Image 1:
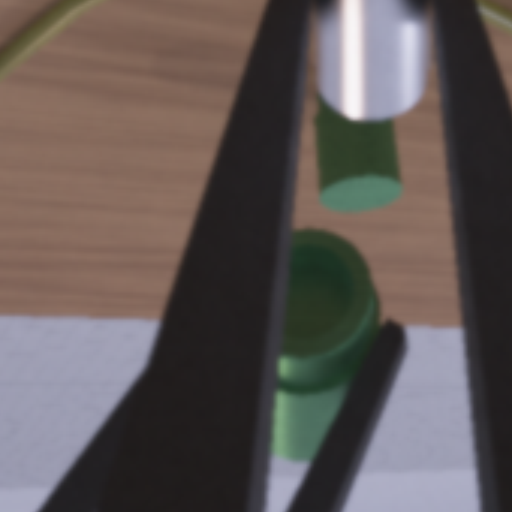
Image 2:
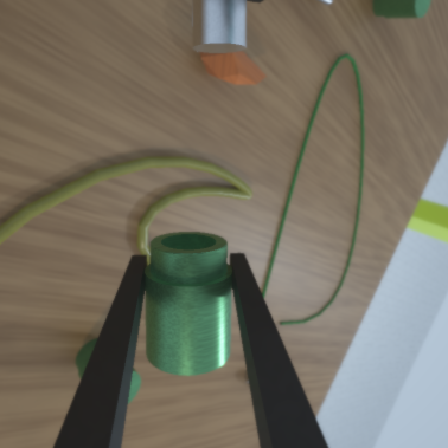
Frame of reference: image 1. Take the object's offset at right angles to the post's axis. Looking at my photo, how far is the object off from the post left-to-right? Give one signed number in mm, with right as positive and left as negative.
-11.8 mm
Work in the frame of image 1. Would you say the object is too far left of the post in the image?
Yes
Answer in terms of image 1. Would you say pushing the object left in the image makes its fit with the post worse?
Yes
